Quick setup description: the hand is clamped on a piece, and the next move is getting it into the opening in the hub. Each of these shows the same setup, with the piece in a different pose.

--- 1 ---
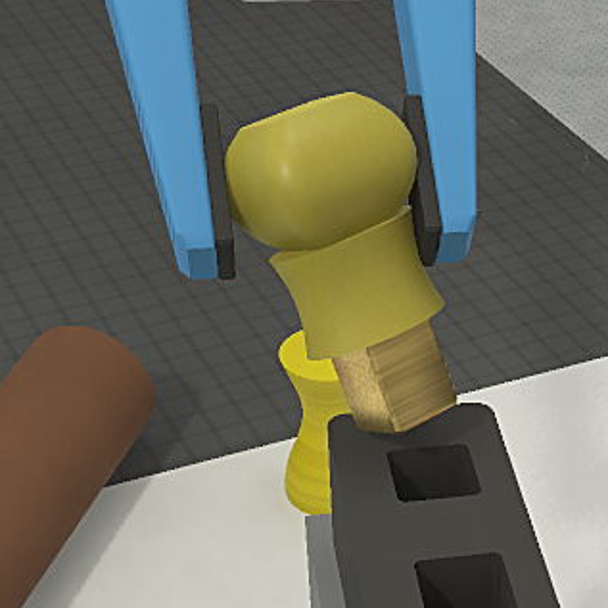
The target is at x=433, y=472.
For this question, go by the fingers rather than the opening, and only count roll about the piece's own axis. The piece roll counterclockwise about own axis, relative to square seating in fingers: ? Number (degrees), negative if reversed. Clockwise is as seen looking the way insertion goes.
27
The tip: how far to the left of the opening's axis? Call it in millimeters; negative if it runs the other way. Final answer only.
3.4
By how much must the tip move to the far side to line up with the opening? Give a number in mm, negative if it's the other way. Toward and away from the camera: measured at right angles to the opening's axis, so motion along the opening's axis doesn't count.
-5.7
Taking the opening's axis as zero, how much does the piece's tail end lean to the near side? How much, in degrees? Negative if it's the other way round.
-20
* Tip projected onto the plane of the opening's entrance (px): x=408, y=446
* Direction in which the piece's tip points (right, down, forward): [0.29, 0.88, 0.38]

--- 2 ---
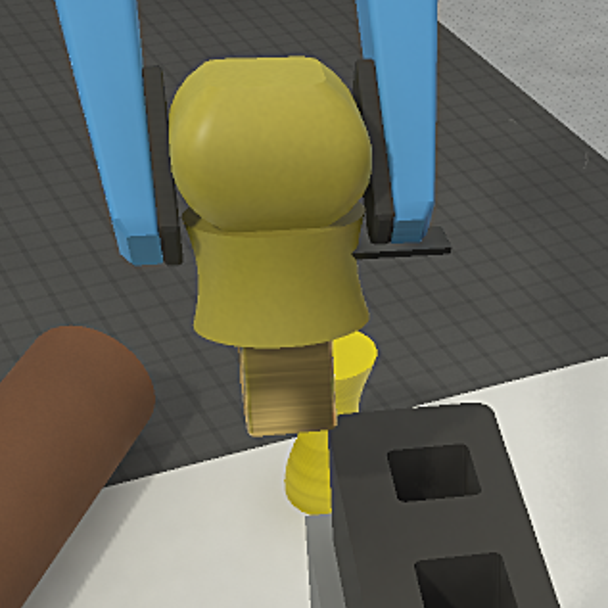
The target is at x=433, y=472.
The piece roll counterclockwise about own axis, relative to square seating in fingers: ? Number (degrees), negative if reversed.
0
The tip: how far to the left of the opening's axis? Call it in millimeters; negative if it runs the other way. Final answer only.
18.4
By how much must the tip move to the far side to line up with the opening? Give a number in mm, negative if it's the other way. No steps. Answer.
6.7
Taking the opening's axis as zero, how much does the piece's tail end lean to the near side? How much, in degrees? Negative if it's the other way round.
-9
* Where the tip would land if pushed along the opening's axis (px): x=295, y=507
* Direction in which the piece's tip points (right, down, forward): [-0.04, 0.84, 0.54]

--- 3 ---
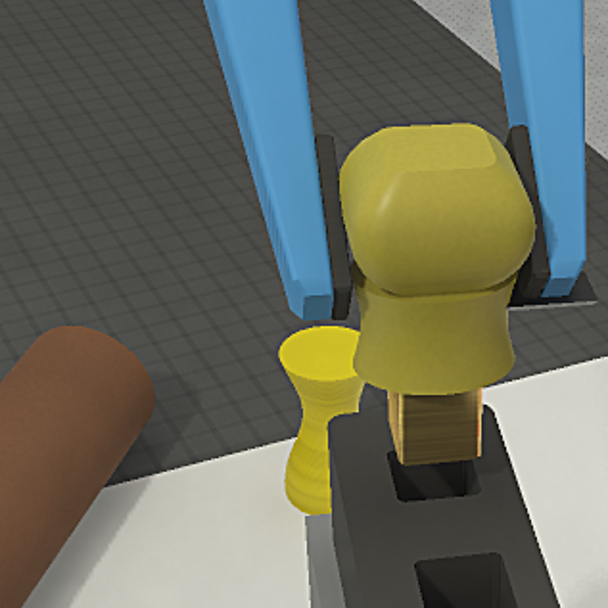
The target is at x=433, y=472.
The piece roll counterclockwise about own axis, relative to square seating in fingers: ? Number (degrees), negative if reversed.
0
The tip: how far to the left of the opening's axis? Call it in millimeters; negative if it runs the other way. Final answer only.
0.0
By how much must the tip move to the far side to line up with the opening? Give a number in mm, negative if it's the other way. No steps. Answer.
0.0
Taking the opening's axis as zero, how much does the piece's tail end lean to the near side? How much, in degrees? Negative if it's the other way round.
0
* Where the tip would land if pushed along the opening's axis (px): x=433, y=472
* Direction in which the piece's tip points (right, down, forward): [-0.07, 0.75, 0.66]

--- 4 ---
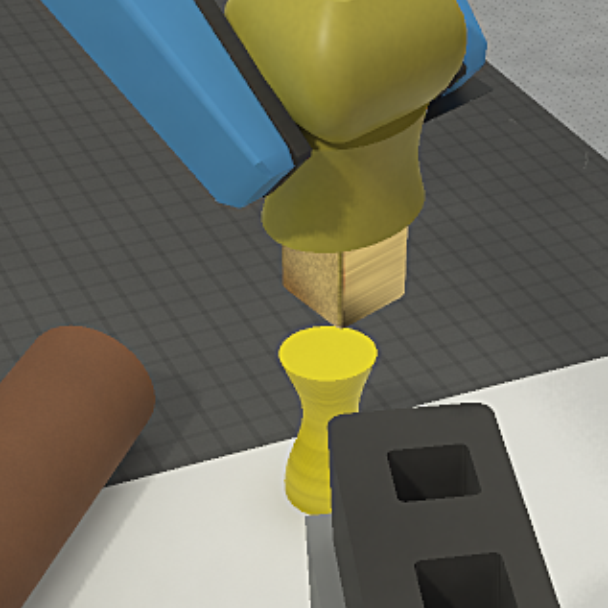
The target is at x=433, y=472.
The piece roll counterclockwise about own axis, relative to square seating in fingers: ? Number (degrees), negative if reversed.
-4
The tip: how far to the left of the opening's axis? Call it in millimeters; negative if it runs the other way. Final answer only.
11.1
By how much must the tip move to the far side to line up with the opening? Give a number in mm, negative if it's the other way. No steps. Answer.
1.7
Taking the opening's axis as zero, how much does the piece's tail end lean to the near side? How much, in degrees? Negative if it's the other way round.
8
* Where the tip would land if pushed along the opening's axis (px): x=351, y=481
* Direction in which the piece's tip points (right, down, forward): [-0.12, 0.66, 0.75]
